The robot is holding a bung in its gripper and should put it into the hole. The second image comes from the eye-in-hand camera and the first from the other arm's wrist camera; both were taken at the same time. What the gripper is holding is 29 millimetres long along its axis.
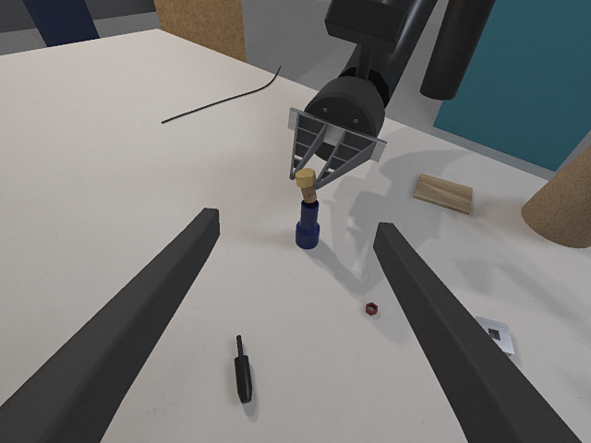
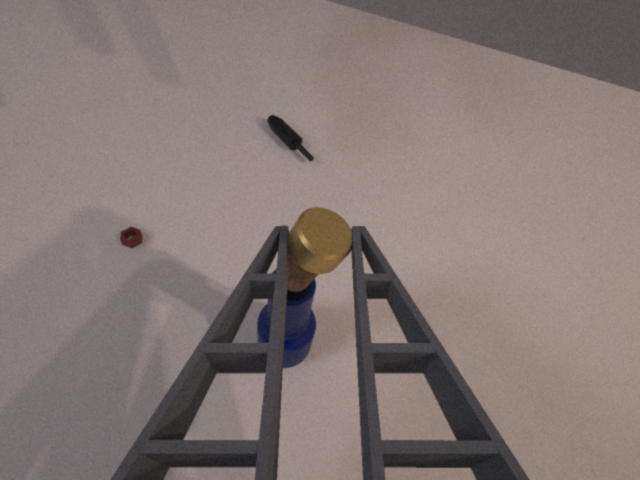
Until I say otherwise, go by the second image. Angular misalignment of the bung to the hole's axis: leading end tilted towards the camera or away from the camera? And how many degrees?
0°
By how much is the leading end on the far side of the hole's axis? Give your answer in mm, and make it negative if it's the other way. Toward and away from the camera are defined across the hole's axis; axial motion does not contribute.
0
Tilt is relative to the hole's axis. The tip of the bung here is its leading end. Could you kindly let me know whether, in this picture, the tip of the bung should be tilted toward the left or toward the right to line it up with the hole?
The tip should be tilted toward the right.
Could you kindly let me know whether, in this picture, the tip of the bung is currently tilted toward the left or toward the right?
The tip is tilted toward the left.
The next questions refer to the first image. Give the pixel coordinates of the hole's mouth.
(310, 203)
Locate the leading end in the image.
(310, 199)
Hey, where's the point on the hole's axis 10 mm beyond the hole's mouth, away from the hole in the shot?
(310, 195)
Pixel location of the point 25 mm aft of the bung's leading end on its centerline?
(305, 176)
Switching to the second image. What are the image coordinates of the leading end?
(293, 275)
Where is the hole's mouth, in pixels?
(292, 283)
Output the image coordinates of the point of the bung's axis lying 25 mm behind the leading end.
(322, 237)
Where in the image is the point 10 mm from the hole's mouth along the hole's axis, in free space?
(294, 268)
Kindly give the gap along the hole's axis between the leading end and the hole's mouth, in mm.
5 mm
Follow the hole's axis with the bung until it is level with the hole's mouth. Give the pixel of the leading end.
(292, 282)
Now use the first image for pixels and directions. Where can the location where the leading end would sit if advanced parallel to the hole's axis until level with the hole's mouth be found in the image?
(310, 203)
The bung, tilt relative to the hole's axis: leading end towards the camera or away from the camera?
towards
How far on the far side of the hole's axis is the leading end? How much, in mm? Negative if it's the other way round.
0
